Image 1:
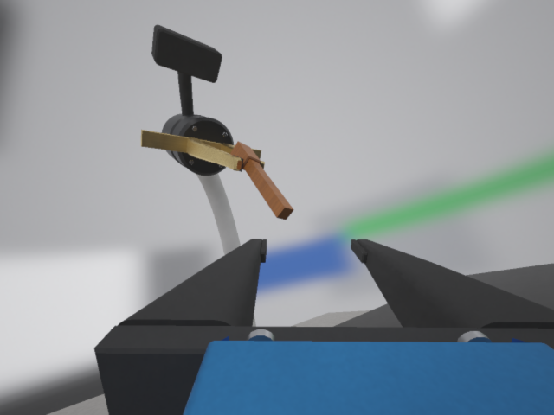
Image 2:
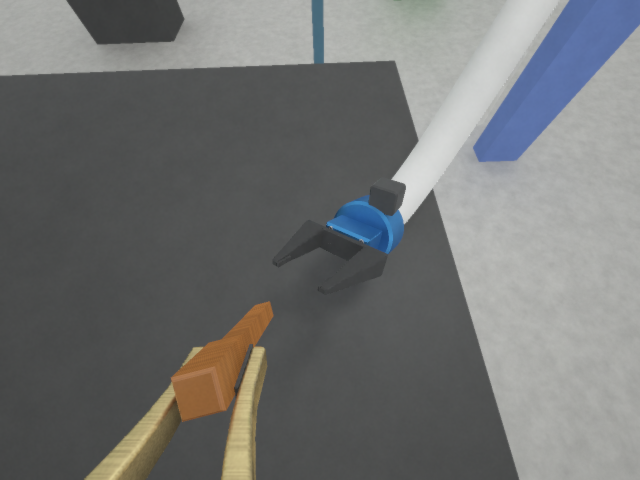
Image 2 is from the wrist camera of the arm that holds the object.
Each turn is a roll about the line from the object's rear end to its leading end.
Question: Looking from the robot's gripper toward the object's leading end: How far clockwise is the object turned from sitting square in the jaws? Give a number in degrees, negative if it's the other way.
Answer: -14
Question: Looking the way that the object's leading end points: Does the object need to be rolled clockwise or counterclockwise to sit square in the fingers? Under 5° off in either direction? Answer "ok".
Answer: clockwise
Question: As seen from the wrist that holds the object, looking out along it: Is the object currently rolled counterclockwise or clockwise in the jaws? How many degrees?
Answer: counterclockwise, 14°
